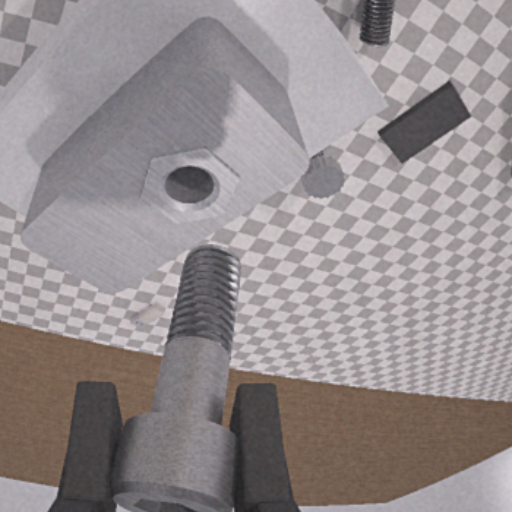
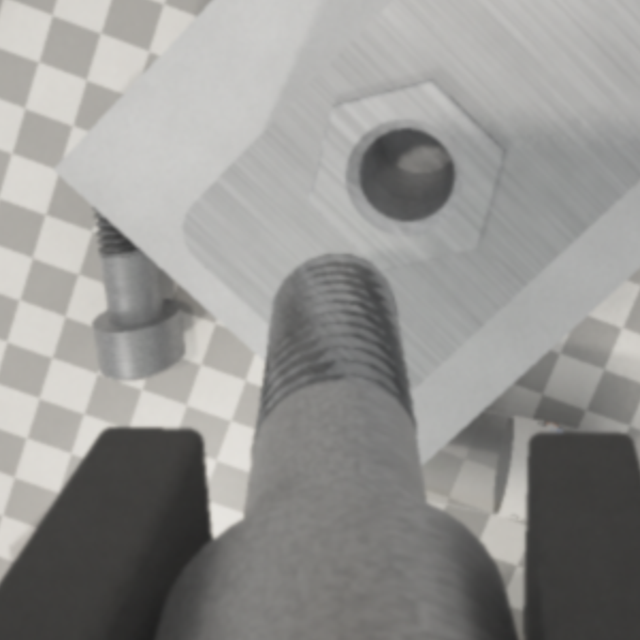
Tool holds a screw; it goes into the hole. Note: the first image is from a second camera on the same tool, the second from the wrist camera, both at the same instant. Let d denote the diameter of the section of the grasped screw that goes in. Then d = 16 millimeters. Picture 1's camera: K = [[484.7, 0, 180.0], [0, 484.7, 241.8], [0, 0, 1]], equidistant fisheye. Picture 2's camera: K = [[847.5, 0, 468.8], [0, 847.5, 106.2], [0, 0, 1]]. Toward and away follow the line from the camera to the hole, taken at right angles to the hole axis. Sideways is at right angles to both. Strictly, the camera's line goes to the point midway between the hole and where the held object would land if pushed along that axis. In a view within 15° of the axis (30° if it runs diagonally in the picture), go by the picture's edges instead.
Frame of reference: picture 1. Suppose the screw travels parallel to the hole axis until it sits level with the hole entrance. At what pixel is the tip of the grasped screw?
[208, 173]

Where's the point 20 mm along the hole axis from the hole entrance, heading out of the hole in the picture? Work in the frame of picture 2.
[394, 213]

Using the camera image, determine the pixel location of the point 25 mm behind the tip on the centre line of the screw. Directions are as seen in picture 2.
[335, 422]

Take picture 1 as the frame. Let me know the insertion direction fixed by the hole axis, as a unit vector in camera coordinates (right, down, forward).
[0.00, -0.74, 0.67]

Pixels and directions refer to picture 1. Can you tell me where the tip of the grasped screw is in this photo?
[213, 263]

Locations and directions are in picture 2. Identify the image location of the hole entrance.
[406, 178]

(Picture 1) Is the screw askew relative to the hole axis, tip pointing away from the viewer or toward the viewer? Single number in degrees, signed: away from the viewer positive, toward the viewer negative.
4

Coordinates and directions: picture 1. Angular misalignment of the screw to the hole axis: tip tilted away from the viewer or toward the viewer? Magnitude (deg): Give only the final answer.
4° away

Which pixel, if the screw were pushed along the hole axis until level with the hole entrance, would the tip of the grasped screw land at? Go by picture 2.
[372, 217]

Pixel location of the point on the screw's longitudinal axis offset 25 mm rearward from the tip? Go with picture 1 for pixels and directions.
[200, 339]

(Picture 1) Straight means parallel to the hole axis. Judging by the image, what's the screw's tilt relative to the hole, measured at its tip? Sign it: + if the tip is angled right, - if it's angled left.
9°

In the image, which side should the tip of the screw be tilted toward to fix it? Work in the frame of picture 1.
Left

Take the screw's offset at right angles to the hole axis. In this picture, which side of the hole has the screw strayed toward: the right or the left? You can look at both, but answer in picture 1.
It has strayed toward the right.

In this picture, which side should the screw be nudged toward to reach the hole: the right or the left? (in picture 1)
It should be nudged toward the left.

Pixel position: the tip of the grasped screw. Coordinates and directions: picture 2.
[334, 307]

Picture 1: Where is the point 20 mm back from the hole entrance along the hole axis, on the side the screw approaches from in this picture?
[190, 232]

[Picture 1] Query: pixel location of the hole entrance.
[189, 189]

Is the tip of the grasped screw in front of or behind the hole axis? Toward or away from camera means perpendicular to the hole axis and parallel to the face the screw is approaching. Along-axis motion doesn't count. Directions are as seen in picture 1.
In front
